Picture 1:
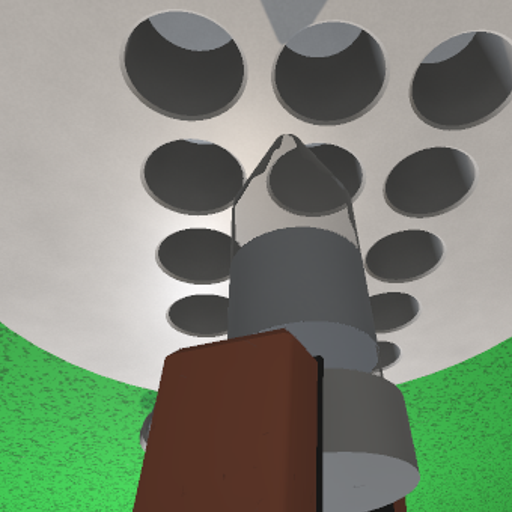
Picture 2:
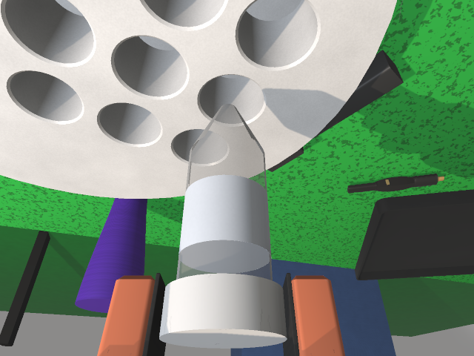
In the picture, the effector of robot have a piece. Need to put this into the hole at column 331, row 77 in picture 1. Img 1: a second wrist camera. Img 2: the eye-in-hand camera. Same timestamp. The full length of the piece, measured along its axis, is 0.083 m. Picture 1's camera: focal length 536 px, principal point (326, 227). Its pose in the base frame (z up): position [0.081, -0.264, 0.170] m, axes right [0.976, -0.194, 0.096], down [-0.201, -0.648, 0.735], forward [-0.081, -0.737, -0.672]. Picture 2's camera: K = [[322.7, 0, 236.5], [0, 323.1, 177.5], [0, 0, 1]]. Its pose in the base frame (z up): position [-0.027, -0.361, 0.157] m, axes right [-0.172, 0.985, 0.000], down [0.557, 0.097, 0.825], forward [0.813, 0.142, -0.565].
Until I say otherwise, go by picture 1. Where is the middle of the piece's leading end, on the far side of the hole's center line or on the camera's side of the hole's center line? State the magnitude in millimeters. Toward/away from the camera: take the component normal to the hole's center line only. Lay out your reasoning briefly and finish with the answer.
Picture 1: tip at (287, 144), hole at (331, 77)
Picture 2: tip at (228, 110), hole at (231, 102)
Let g be the gap along the axis, d the offset away from picture 1's camera, and s the offset to the right in picture 1
s ≈ -13.7 mm
In picture 1 it looks 14.1 mm out along the axis: 0.54 g + 0.84 d + 0.07 s = 14.1
In picture 2 it looks 2.9 mm out along the axis: 0.68 g - 0.19 d + 0.71 s = 2.9
Solving: g = 20.0 mm, d = 5.1 mm
Final answer: Far side, 5.1 mm
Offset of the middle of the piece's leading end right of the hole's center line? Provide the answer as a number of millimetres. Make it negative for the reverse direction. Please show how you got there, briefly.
Tip at (287, 144), hole at (331, 77)
Gap along the axis ≈ 20.1 mm
Pushed straight in, it lands at (284, 99)
Its miss has a component of 49.3 px left
Scale that way ≈ 3.61 px/mm
Offset = 49.3 / 3.61 = 13.7 mm
Final answer: -13.7
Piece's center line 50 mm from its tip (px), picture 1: (299, 307)
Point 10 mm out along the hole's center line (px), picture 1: (334, 98)
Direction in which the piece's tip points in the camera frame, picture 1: [-0.10, -0.73, 0.67]
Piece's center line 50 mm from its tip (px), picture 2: (225, 222)
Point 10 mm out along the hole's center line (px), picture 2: (231, 117)
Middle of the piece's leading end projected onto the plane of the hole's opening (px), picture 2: (229, 77)
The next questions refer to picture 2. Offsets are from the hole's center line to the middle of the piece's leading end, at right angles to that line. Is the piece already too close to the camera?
Yes
